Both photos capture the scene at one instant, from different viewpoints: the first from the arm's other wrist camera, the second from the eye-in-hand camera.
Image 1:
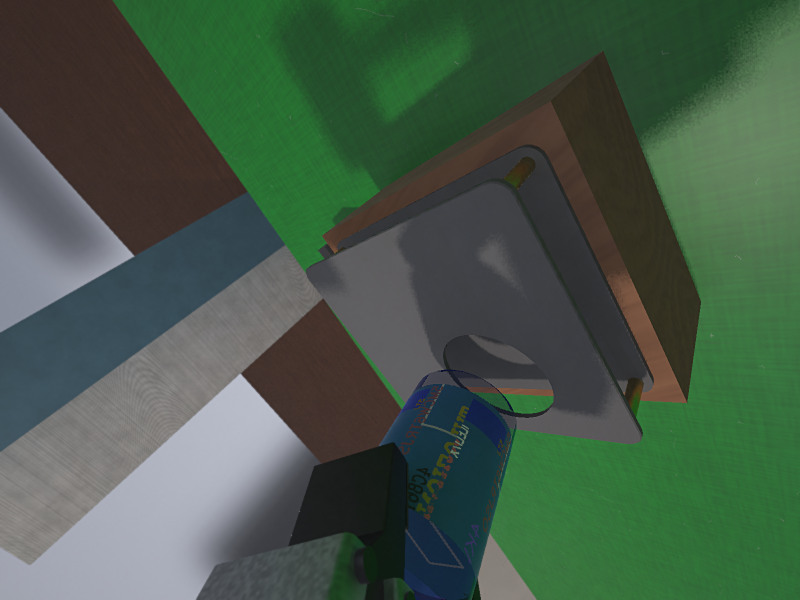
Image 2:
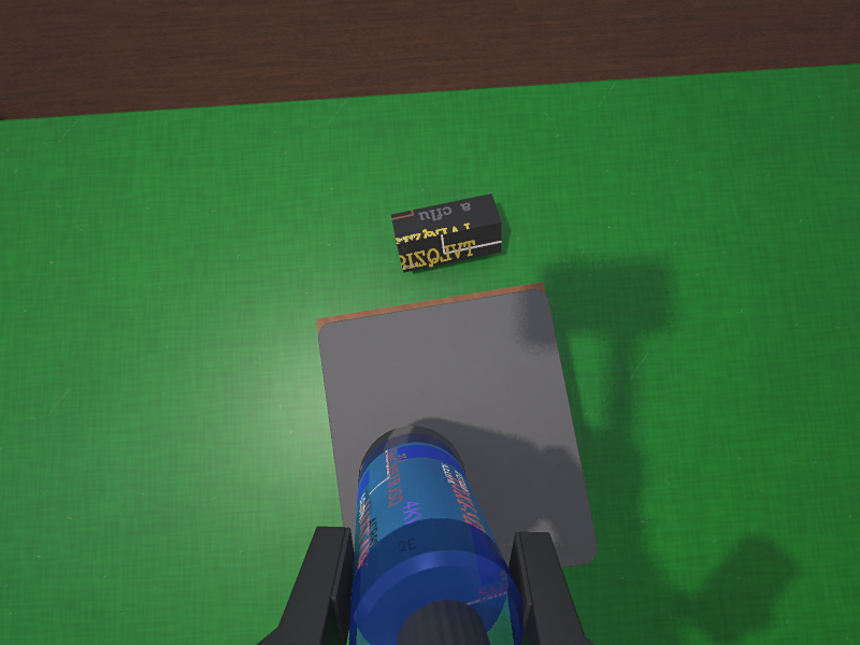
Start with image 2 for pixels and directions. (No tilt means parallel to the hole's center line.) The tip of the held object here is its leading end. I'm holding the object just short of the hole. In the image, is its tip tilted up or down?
Up
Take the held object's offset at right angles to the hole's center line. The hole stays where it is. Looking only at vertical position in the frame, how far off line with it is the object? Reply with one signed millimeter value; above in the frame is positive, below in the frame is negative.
+4.6 mm
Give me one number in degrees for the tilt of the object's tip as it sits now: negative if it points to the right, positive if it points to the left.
+9.1°
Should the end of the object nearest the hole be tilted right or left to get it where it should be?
right
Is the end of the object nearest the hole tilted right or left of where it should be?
left
